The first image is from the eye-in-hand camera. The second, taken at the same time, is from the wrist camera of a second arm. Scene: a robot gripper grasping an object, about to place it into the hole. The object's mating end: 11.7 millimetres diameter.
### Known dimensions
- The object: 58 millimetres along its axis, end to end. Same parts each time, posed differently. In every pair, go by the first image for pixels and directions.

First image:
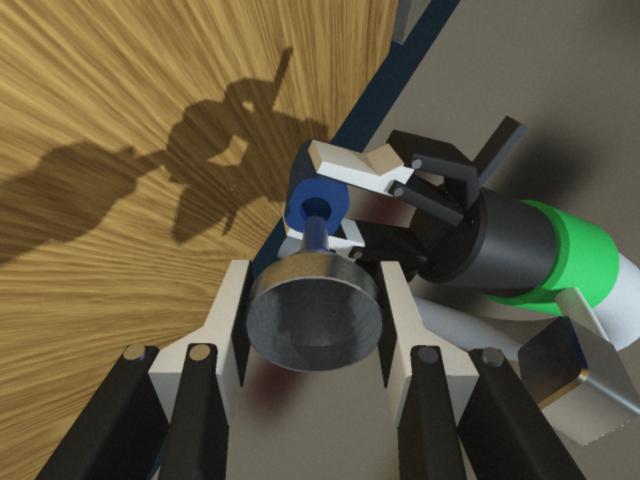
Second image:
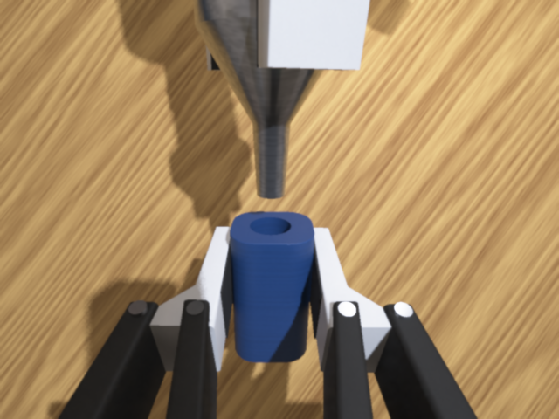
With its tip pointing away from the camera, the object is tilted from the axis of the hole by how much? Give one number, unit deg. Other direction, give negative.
0
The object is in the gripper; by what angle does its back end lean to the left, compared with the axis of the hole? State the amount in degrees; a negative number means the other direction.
0
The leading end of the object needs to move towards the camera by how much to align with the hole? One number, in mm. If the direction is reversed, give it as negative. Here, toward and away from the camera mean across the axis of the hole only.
0.0
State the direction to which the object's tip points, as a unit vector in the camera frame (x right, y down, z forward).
[0.00, -0.57, 0.82]

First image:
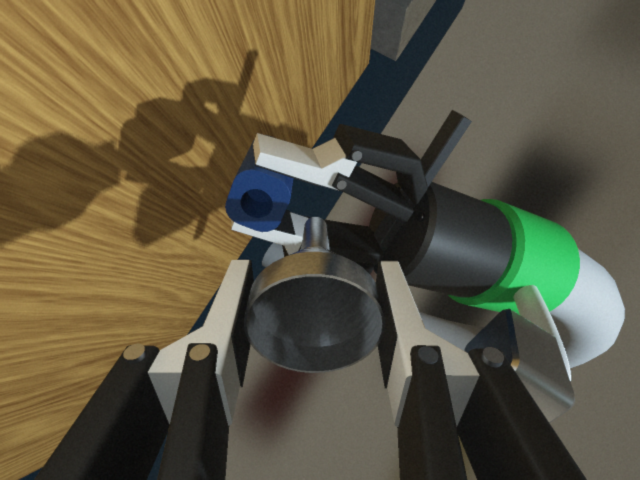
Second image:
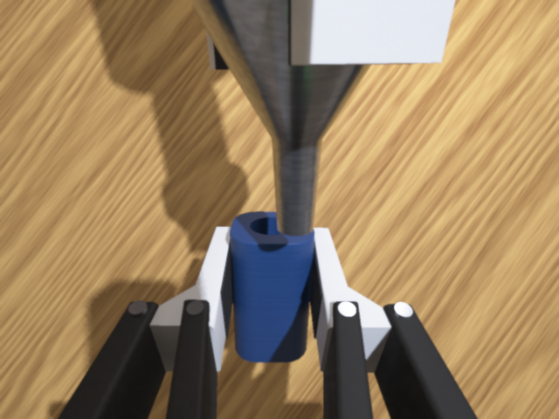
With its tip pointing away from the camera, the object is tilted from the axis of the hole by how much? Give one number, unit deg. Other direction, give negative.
-1
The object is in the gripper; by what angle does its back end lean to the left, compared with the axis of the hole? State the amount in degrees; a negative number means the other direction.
0
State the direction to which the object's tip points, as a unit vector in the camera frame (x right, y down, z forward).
[0.00, -0.56, 0.83]
